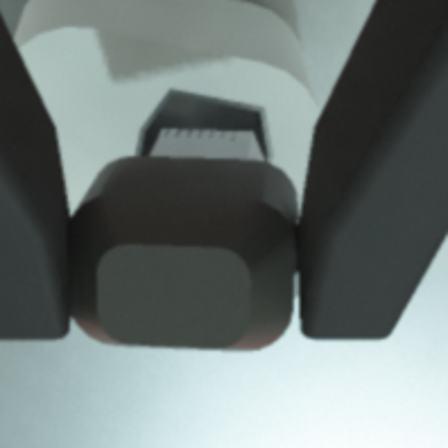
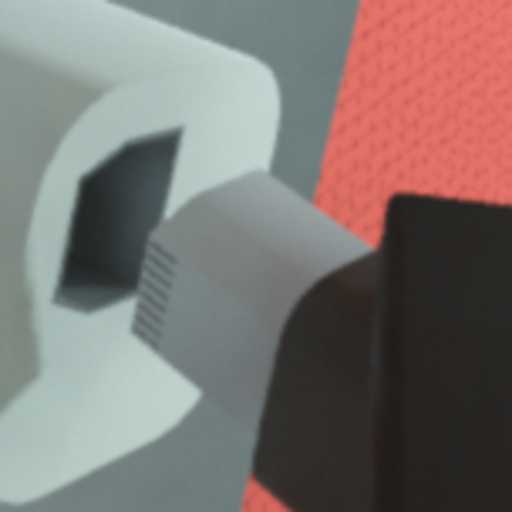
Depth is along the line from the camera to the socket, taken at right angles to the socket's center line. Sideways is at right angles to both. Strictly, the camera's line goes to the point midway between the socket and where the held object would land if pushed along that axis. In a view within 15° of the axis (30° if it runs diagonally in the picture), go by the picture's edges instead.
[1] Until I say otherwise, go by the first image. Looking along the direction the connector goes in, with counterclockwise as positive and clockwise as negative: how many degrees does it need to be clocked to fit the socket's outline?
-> -12°
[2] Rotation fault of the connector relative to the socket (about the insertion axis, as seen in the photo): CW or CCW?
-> CCW
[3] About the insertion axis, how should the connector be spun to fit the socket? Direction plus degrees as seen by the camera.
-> CW 12°
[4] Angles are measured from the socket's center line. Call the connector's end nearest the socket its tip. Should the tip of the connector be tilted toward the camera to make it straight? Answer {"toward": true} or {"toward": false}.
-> {"toward": true}
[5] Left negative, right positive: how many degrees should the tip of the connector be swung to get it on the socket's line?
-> -6°
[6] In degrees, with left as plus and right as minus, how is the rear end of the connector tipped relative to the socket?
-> +6°
